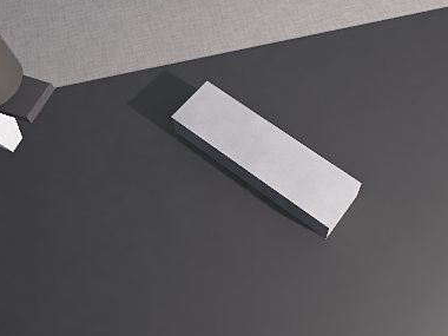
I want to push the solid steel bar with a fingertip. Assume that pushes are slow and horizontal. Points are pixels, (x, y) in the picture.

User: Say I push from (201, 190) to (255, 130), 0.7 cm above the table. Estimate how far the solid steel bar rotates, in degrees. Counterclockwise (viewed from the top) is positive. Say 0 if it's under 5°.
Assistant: -32
